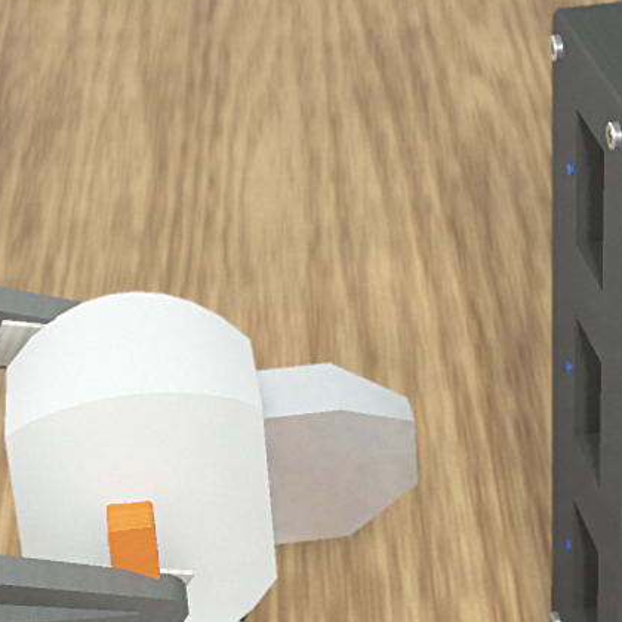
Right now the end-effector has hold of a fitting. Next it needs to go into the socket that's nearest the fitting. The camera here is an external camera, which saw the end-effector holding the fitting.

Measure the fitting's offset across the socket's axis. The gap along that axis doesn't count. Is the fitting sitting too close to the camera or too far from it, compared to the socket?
Too far

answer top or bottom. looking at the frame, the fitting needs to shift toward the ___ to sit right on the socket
top

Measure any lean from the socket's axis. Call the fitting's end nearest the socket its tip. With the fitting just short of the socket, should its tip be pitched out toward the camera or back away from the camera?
Back away from the camera
